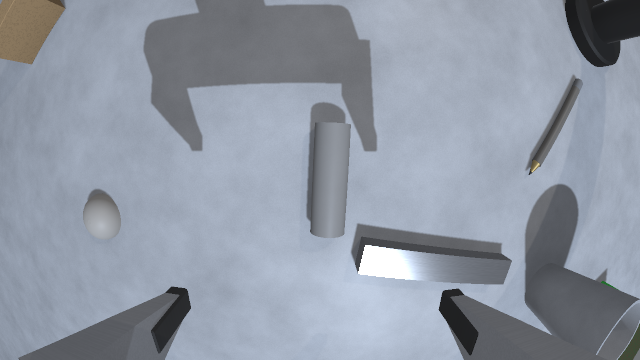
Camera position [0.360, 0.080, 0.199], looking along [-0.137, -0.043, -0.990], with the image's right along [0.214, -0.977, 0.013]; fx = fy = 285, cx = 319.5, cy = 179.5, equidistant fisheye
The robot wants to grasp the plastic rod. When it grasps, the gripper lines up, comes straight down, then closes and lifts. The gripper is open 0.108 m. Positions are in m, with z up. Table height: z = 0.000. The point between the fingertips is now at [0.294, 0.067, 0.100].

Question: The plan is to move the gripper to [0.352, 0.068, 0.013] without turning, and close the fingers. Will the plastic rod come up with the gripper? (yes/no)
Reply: yes

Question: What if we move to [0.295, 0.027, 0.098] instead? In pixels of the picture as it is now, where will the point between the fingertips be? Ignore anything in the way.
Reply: [403, 314]
